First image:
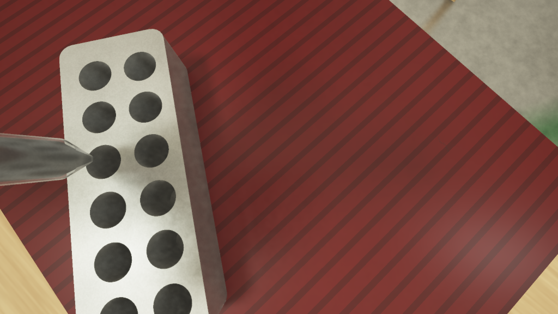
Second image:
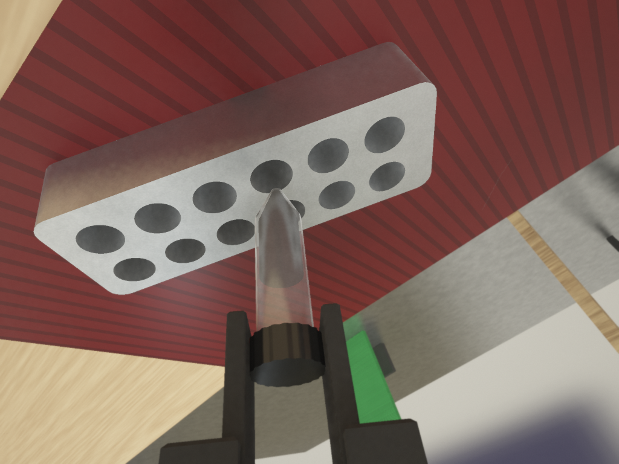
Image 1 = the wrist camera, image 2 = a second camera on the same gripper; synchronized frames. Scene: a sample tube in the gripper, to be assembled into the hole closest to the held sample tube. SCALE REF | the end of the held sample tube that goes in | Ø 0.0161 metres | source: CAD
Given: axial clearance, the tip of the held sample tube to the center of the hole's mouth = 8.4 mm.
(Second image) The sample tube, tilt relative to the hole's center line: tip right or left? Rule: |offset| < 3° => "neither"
Right

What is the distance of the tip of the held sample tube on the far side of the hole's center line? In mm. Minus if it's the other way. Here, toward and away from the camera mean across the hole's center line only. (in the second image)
-0.2

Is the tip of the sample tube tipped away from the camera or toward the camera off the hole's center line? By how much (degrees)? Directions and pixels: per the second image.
Away, 3°

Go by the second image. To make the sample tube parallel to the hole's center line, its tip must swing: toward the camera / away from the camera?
Toward
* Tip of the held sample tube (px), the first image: x=88, y=158
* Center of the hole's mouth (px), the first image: x=103, y=161
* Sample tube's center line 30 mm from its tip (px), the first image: x=9, y=159
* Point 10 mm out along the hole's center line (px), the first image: x=86, y=157
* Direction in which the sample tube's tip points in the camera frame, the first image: [0.01, 0.00, 1.00]
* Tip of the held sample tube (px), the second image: x=276, y=191
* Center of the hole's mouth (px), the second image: x=271, y=177
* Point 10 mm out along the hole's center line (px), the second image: x=277, y=194
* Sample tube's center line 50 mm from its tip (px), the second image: x=284, y=312
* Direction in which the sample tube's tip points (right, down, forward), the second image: [-0.10, -0.77, 0.64]
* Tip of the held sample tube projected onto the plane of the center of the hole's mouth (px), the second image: x=271, y=177
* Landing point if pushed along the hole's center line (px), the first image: x=103, y=162
